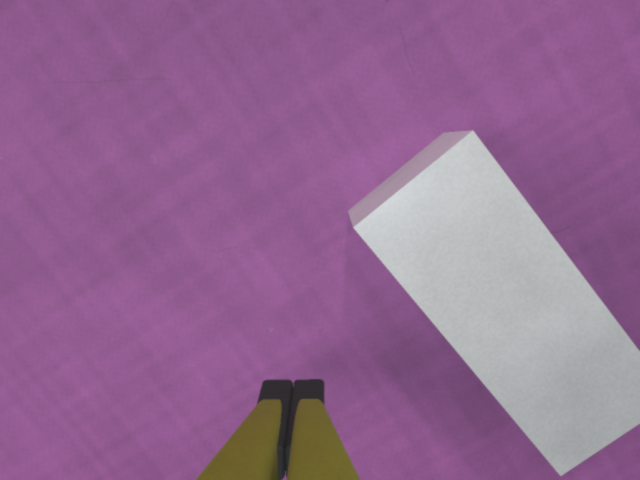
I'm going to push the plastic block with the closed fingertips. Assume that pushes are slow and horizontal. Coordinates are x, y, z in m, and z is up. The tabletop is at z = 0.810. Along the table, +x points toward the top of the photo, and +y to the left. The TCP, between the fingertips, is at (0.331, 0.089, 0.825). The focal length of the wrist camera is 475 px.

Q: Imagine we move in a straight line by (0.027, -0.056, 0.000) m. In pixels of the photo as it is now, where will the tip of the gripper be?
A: (501, 301)

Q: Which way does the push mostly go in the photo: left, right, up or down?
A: right

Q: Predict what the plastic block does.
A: It slides along with almost no turn.

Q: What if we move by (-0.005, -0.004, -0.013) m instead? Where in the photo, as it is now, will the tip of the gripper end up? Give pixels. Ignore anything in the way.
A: (309, 386)

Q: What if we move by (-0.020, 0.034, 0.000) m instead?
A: (176, 455)

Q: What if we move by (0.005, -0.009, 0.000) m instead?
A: (326, 377)
